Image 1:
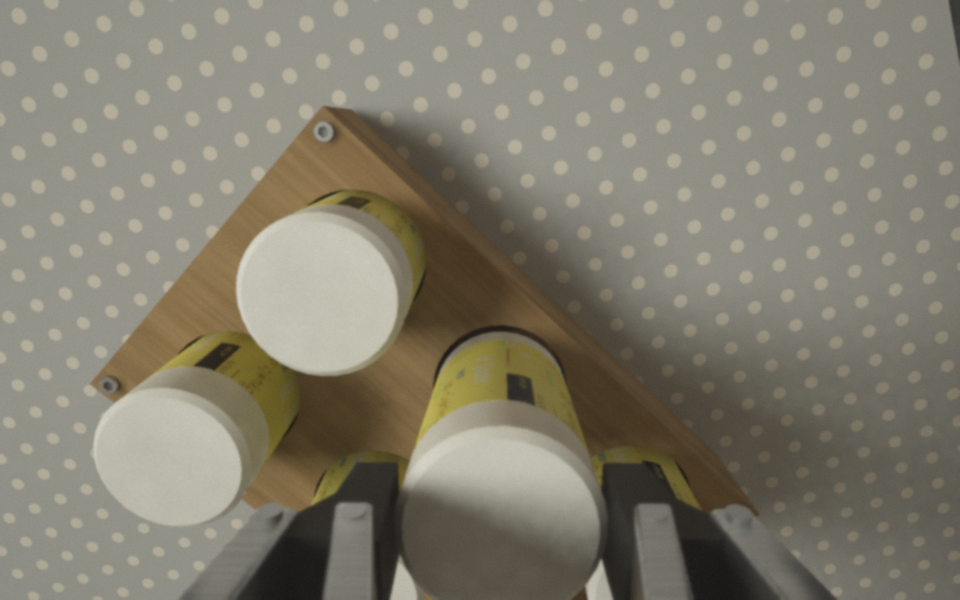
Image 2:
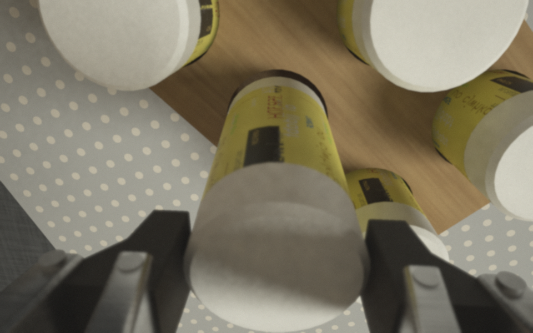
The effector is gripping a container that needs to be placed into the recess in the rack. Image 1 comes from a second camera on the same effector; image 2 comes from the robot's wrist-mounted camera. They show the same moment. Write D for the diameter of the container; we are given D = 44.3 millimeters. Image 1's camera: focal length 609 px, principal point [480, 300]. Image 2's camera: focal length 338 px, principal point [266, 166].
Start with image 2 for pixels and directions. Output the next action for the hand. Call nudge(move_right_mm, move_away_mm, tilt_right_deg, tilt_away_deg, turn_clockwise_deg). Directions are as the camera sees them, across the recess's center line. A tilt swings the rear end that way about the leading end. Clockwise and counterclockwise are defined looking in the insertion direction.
nudge(0.2, 0.0, -2, -6, 0)
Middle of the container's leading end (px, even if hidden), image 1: [500, 393]
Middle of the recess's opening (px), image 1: [499, 388]
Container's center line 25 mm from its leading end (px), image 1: [500, 420]
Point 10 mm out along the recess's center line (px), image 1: [500, 400]
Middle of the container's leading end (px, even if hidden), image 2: [276, 123]
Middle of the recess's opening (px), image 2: [277, 120]
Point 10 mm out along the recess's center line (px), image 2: [276, 128]
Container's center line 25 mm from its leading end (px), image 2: [276, 151]
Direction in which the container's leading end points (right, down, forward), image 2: [0.03, -0.53, 0.85]
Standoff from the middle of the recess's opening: 4.0 mm
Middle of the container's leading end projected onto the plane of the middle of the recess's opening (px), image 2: [276, 120]
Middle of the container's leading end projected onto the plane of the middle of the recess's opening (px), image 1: [500, 388]
